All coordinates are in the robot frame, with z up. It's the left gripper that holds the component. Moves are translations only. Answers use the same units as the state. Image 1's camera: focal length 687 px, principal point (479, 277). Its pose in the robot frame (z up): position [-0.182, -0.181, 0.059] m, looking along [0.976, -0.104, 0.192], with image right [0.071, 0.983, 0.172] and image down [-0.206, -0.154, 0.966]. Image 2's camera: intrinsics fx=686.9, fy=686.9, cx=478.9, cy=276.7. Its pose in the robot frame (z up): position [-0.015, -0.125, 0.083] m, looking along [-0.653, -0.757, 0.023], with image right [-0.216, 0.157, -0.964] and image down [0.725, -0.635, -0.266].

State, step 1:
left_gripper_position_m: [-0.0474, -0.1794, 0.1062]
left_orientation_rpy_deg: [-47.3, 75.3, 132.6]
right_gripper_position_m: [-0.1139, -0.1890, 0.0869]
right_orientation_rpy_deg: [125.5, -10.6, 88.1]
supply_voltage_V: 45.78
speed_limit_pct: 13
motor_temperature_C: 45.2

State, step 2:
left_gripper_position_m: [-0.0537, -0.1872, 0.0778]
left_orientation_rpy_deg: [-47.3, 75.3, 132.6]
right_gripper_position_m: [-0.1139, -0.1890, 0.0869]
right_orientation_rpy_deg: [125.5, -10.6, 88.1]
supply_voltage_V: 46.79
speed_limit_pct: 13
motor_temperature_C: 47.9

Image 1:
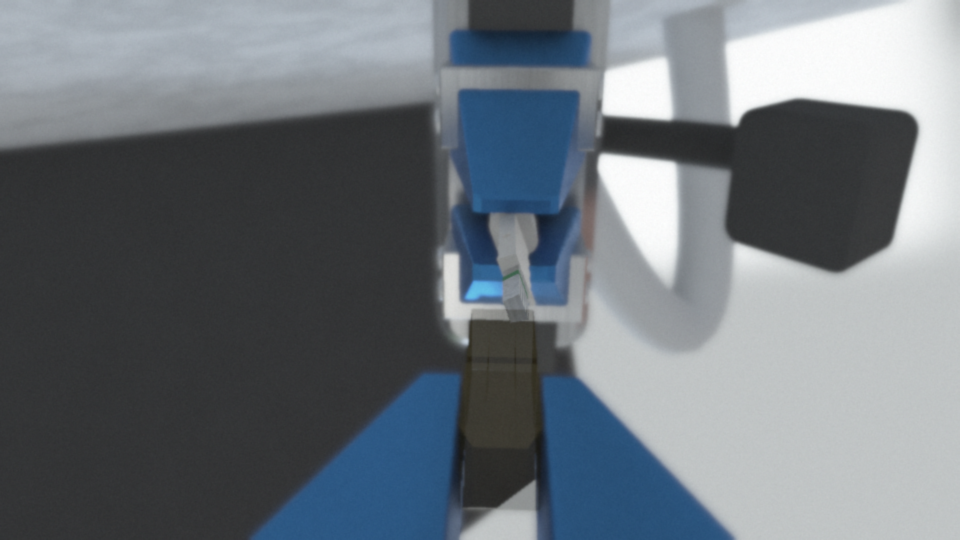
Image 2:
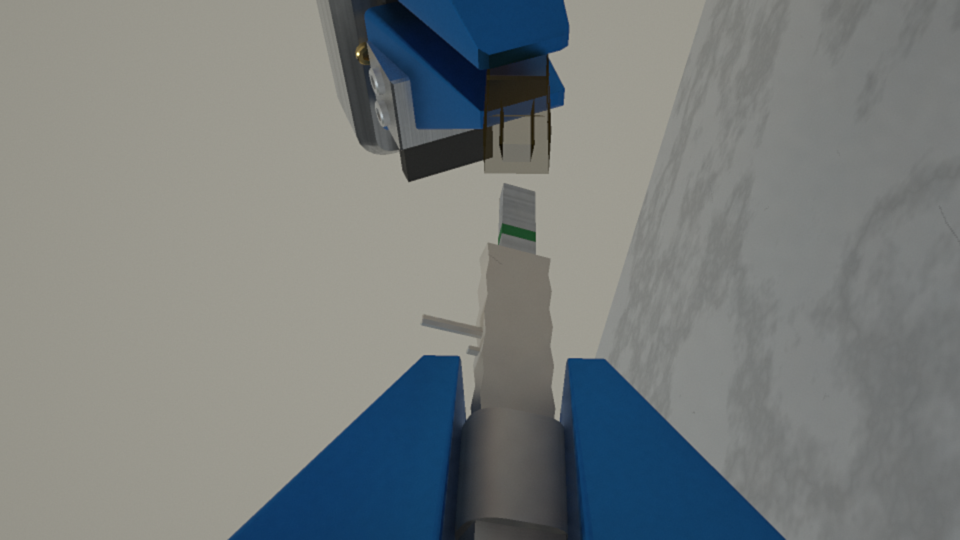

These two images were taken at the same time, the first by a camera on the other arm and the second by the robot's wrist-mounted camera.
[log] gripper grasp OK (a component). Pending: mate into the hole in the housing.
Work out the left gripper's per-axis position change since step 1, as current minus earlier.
[-0.0063, -0.0078, -0.0284]
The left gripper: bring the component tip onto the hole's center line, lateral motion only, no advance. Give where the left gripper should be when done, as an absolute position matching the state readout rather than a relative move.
[-0.0538, -0.1890, 0.0774]
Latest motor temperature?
47.9 C
